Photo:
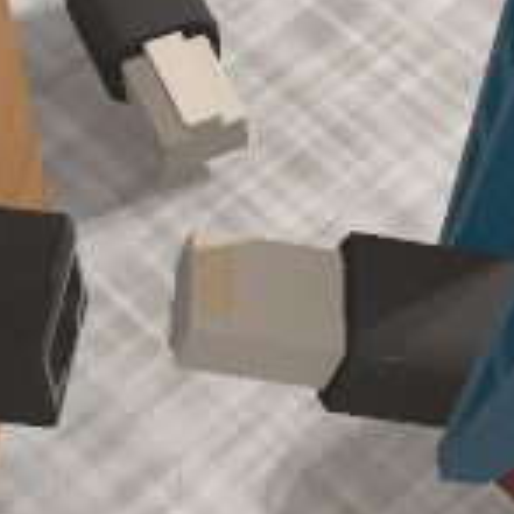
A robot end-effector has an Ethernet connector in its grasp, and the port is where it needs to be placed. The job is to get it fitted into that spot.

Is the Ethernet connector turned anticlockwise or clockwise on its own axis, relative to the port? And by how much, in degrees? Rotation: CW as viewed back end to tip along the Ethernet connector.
3° clockwise
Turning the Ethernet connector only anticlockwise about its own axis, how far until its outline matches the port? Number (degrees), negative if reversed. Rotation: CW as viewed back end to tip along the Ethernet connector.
3
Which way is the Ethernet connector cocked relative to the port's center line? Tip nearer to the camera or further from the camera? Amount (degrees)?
20° nearer
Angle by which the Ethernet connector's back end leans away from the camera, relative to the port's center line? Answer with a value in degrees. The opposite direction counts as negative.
20
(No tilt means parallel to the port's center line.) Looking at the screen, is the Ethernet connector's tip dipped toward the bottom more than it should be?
No
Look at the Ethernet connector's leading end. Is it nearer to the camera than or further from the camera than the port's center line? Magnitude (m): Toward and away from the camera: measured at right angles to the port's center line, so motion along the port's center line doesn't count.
0.0018 m further
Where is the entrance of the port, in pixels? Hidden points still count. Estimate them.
(65, 323)
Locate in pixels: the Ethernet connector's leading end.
(182, 296)
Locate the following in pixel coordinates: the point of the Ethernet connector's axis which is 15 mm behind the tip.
(335, 320)
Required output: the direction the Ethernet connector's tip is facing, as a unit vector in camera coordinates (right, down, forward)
[-0.96, -0.15, -0.25]
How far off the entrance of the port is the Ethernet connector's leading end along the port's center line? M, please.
0.0103 m
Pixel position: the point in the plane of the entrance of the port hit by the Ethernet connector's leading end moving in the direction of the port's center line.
(74, 283)
